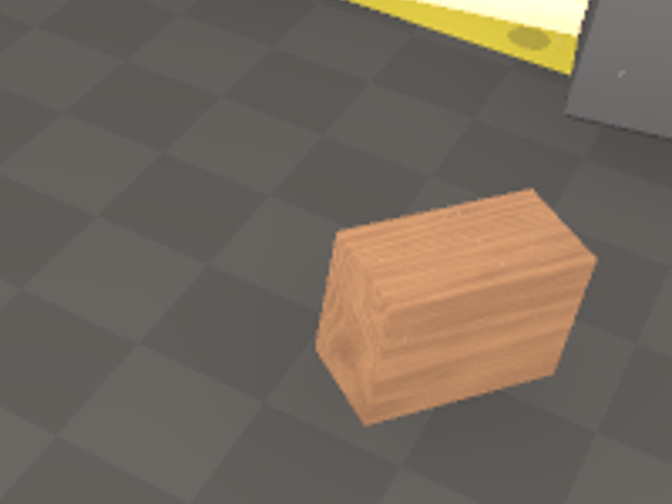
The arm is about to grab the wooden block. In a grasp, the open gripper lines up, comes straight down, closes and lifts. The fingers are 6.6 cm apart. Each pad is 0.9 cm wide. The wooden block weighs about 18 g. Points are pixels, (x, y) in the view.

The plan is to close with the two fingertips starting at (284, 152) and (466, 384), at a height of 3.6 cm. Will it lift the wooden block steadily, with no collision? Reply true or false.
false
